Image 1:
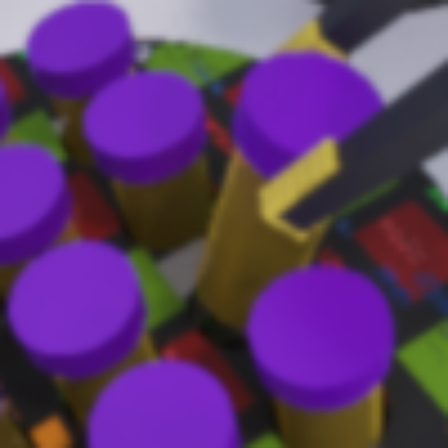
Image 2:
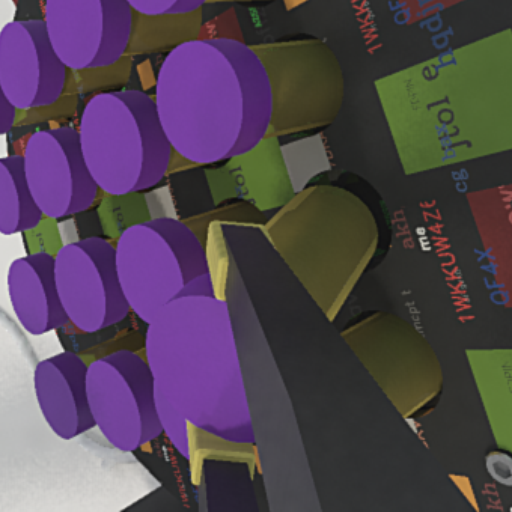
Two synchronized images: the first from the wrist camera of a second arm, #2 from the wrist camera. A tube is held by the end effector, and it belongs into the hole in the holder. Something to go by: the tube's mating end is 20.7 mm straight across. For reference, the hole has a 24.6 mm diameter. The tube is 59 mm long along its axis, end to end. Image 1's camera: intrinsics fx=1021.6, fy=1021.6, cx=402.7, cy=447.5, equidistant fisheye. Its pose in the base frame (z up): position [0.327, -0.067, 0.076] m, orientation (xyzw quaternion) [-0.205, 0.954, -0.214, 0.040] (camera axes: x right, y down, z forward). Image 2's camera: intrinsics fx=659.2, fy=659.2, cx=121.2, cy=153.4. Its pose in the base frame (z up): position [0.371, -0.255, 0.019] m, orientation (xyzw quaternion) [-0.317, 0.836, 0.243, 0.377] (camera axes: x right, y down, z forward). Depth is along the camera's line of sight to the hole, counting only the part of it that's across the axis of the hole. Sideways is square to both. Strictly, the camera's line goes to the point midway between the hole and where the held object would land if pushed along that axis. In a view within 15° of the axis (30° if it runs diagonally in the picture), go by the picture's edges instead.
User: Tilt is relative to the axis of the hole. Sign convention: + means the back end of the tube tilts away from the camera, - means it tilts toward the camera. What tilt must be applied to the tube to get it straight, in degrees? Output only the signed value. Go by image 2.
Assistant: +13

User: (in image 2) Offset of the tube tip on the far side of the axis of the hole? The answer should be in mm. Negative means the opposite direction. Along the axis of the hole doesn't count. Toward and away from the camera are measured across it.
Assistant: 0

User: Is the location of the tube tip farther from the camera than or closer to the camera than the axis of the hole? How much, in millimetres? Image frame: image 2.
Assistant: 0 mm

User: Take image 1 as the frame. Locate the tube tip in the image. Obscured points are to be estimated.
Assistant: (242, 288)

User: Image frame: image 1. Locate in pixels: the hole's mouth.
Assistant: (243, 302)

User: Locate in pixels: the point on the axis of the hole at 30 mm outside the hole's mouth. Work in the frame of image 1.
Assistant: (224, 217)

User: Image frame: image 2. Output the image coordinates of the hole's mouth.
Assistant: (341, 221)

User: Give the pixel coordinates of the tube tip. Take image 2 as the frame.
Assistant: (330, 227)

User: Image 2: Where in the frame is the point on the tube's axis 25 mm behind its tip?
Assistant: (292, 275)

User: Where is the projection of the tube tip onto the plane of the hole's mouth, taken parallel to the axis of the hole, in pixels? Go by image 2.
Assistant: (343, 222)

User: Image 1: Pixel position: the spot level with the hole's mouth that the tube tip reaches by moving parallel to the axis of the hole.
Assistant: (245, 302)

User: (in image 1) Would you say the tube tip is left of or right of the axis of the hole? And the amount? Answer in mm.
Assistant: 1 mm right
